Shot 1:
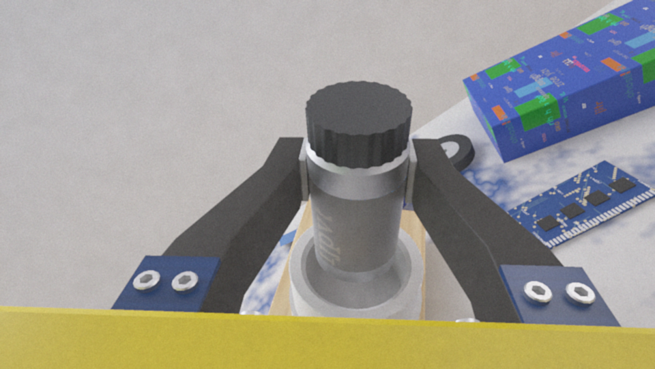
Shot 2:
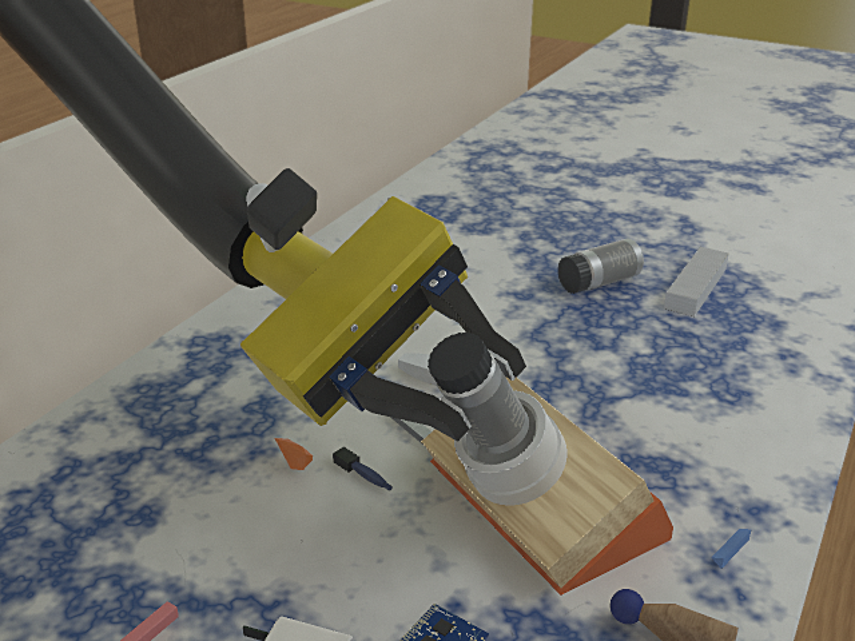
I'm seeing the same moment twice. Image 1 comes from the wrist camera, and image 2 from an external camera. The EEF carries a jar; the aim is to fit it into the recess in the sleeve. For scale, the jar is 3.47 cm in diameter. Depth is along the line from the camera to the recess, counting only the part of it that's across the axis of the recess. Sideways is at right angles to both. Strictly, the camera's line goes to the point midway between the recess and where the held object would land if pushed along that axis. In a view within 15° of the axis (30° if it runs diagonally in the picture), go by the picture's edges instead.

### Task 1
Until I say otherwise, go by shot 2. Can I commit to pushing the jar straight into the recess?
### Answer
Yes. It's lined up and straight, so guide it straight in.
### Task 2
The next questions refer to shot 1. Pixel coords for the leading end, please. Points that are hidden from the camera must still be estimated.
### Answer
(355, 251)
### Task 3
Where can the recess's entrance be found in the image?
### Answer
(355, 260)
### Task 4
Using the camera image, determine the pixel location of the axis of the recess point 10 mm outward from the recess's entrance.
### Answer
(356, 245)
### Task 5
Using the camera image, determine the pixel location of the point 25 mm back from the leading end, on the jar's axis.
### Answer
(356, 210)
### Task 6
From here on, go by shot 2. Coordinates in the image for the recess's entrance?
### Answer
(499, 430)
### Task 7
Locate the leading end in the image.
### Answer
(502, 430)
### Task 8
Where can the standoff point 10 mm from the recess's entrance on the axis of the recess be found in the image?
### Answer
(493, 420)
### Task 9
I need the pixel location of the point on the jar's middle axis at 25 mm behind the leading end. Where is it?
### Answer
(486, 405)
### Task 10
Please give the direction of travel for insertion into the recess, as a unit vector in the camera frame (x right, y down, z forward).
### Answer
[0.40, 0.63, 0.67]
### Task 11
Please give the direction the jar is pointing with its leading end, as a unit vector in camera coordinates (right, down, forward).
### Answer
[0.40, 0.63, 0.66]
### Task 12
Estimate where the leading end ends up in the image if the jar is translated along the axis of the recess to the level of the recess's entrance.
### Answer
(503, 432)
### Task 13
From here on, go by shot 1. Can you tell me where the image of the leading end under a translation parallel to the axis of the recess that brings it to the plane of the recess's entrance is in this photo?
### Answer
(355, 254)
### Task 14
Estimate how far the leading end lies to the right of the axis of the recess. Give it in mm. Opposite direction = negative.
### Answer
-0.2
